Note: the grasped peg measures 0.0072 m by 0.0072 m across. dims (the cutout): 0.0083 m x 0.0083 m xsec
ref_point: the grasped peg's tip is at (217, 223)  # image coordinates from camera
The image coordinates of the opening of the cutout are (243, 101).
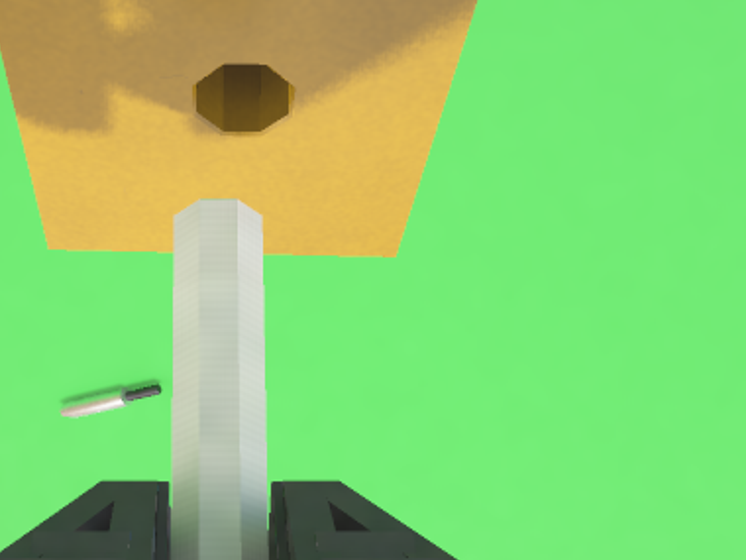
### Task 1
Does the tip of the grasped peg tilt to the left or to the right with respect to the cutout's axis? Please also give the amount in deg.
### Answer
Left, 1°
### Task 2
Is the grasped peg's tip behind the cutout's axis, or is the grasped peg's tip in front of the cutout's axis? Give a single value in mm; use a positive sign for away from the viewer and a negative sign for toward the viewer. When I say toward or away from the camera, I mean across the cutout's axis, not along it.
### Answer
-1.6
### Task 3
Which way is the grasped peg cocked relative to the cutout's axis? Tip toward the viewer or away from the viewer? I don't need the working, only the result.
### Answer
Away
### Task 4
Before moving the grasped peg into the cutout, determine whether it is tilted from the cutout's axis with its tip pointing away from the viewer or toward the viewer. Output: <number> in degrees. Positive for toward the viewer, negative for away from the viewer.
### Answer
-2
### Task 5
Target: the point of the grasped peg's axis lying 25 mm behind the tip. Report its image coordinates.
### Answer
(219, 505)
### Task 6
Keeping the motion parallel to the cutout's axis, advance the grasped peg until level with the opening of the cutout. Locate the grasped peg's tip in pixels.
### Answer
(220, 88)
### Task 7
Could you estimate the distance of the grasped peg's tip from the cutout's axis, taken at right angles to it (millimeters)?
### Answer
2.6 mm
